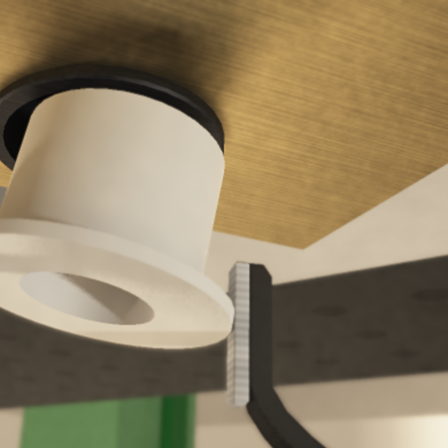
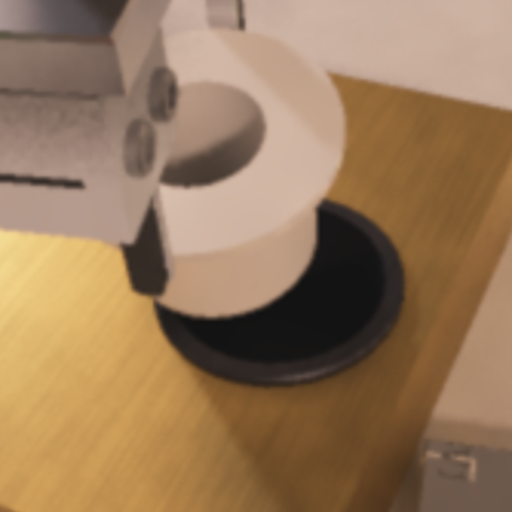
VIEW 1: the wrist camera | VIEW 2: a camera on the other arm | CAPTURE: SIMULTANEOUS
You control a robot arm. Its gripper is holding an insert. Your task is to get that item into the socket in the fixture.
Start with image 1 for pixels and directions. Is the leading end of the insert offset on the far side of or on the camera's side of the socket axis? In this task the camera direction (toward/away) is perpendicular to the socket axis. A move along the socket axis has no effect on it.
Camera's side
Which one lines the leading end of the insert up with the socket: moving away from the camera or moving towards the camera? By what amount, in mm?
Away, 9.6 mm
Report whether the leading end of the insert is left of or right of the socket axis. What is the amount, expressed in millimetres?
Right, 3.5 mm
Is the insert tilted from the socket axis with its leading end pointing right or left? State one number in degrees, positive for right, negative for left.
9.3
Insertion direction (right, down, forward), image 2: [0.12, 0.68, 0.72]
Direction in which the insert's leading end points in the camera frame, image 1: [0.22, -0.91, 0.34]
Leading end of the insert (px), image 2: (220, 234)
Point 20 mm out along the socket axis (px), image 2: (267, 188)
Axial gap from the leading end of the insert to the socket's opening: 5.6 mm
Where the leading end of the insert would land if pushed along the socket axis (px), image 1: (128, 121)
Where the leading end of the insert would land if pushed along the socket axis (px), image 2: (224, 257)
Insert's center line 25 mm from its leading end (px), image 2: (196, 134)
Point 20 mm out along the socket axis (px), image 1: (95, 257)
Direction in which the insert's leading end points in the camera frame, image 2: [0.15, 0.55, 0.82]
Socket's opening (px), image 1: (104, 150)
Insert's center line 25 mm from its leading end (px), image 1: (87, 298)
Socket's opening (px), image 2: (276, 277)
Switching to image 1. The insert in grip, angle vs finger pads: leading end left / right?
Right
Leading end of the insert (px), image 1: (126, 152)
